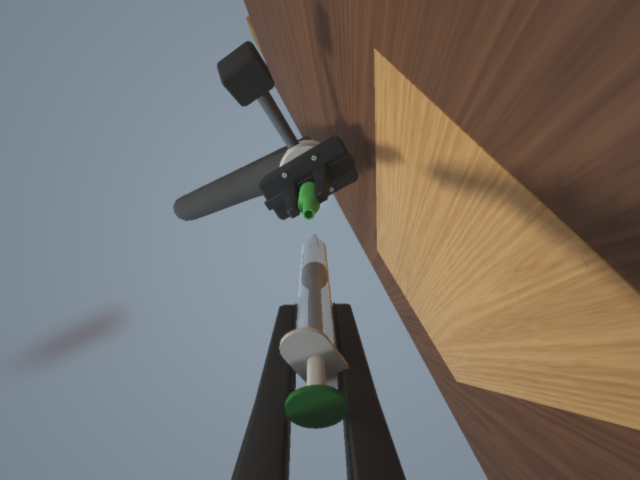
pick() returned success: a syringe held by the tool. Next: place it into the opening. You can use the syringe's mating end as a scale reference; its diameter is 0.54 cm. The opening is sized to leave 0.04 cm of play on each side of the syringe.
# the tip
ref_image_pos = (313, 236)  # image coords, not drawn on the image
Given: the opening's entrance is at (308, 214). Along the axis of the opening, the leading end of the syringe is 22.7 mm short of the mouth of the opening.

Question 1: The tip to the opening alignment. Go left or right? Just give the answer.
Left

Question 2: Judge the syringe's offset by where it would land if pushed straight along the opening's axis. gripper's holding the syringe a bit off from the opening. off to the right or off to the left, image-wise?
to the right

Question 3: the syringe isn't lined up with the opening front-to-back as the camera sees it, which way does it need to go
forward, toward the camera
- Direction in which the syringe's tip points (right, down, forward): [-0.03, -0.44, 0.90]
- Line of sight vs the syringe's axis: 25 degrees
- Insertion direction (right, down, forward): [-0.03, -0.44, 0.90]
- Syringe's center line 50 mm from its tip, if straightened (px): (314, 281)
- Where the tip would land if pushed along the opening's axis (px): (313, 223)
